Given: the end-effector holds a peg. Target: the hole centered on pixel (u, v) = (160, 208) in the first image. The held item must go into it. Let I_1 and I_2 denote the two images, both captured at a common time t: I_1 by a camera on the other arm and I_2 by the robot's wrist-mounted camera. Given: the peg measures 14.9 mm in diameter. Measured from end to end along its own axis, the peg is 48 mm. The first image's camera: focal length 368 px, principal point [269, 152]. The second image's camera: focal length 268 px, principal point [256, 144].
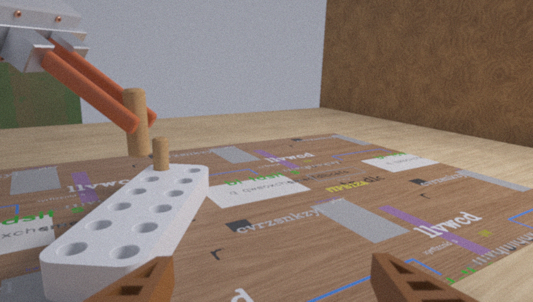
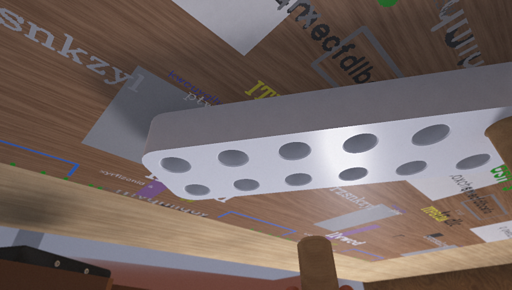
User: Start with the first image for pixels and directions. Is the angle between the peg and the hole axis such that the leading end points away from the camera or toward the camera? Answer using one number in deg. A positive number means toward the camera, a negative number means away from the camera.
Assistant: 1.0
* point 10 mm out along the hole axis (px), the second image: [300, 196]
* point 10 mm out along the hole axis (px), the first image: [160, 195]
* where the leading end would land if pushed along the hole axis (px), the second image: [303, 166]
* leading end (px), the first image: [139, 156]

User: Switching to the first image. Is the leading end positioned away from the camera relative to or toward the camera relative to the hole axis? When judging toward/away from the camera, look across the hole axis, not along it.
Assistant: away

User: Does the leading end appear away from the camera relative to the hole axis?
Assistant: yes
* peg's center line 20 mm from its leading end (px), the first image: [137, 128]
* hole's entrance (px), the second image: [298, 179]
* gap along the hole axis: 37.6 mm
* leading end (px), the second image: [313, 239]

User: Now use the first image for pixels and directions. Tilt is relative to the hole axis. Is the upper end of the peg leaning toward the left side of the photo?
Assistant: Yes

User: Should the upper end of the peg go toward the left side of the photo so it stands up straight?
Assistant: No

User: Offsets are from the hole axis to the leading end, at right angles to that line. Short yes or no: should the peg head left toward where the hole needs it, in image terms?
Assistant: No

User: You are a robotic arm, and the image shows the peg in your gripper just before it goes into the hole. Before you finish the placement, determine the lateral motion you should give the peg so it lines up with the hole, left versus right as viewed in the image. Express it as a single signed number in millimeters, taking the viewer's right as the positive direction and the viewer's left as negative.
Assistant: +12.8 mm
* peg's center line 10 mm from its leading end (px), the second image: [316, 263]
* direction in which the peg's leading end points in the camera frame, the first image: [0.00, 0.97, 0.25]
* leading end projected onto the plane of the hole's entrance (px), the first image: [142, 205]

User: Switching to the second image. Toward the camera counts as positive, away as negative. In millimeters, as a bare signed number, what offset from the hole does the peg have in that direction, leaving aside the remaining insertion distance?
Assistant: 15.0
